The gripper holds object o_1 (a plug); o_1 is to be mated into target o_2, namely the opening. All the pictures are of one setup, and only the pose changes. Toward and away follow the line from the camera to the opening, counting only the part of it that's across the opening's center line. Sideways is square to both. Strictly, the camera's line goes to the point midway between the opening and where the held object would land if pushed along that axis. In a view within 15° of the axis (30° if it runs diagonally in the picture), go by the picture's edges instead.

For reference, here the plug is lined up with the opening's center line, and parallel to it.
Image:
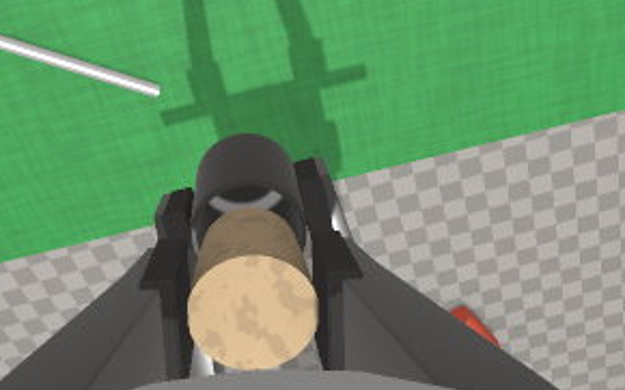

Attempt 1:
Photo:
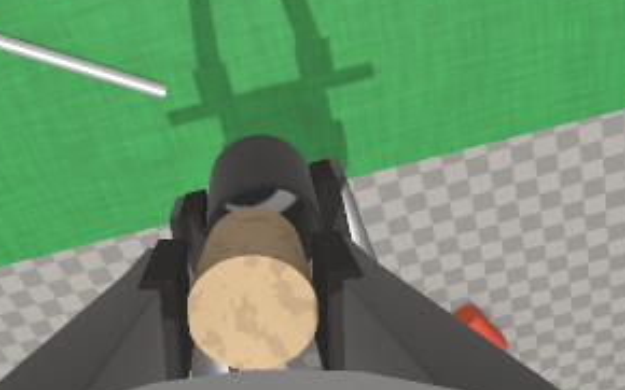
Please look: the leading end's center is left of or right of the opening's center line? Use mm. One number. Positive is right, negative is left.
-2.6

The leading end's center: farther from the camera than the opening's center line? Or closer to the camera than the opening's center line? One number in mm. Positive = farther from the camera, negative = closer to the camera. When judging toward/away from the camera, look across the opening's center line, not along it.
-0.2

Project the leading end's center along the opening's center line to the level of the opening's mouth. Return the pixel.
[252, 237]

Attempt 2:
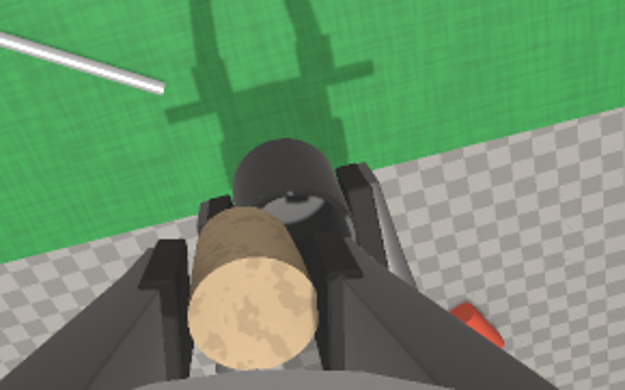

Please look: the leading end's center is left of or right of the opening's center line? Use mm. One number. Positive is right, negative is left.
-10.8

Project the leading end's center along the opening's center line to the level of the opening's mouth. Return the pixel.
[243, 247]

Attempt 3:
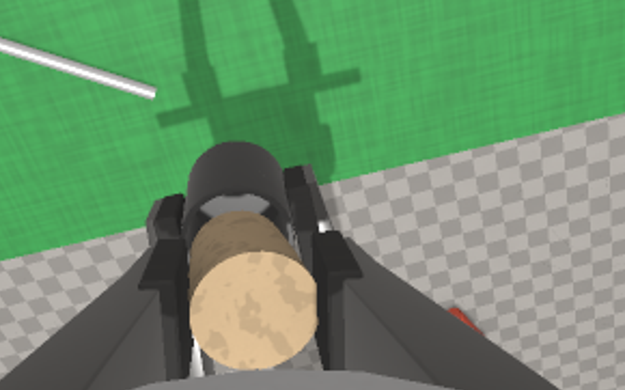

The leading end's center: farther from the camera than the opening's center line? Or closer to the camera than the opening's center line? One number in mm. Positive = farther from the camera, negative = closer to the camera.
-2.3

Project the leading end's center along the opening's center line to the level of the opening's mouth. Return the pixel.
[237, 230]

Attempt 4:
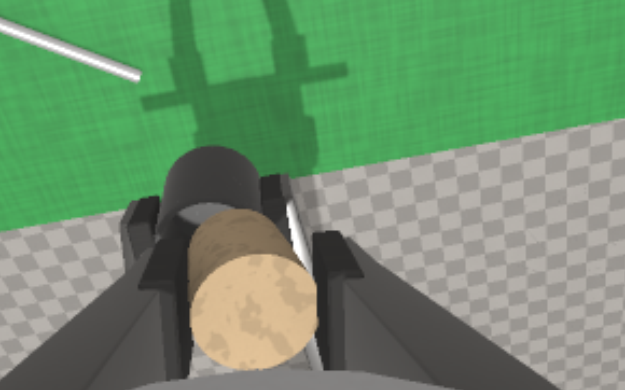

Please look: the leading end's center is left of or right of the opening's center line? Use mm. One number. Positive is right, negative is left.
+5.3

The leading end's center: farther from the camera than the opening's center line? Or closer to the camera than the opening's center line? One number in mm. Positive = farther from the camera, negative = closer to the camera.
-5.4

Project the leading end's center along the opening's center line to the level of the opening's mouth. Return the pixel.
[235, 227]

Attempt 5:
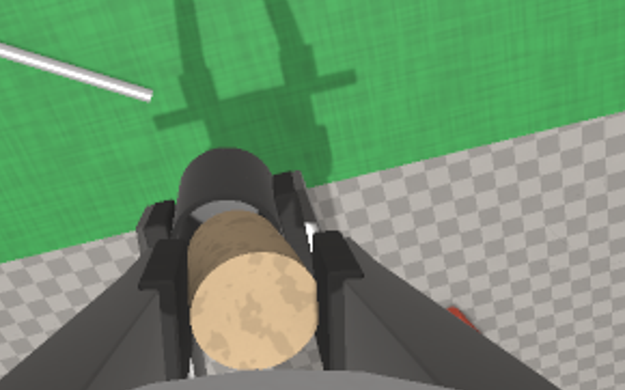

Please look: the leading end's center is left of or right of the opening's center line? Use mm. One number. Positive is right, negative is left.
+1.8

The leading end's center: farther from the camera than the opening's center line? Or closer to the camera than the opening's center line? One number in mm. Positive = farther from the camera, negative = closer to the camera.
-4.6

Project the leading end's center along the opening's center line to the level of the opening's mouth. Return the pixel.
[235, 227]

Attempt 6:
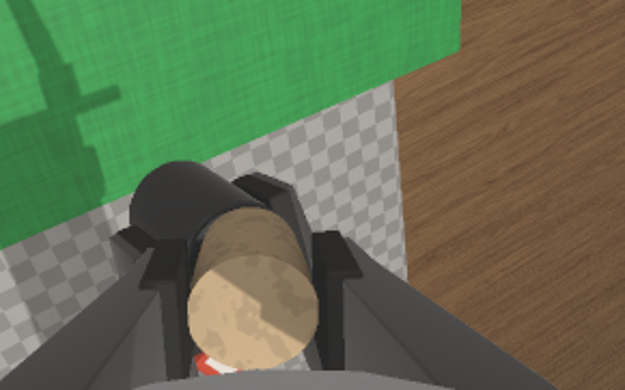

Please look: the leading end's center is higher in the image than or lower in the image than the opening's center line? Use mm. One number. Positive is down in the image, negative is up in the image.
-2.6

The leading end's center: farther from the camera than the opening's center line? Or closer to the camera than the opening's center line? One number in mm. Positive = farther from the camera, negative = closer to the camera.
-3.0

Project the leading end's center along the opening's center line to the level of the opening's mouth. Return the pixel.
[236, 240]

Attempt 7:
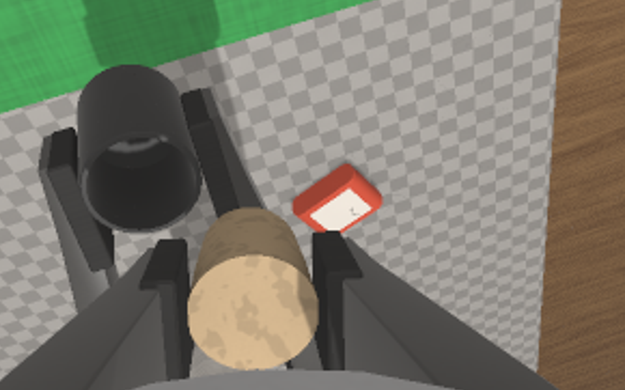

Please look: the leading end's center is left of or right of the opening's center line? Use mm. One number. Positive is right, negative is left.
+18.1

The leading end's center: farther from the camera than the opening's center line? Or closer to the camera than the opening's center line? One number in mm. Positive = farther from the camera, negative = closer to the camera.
+11.7

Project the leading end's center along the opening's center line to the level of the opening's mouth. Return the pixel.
[237, 211]
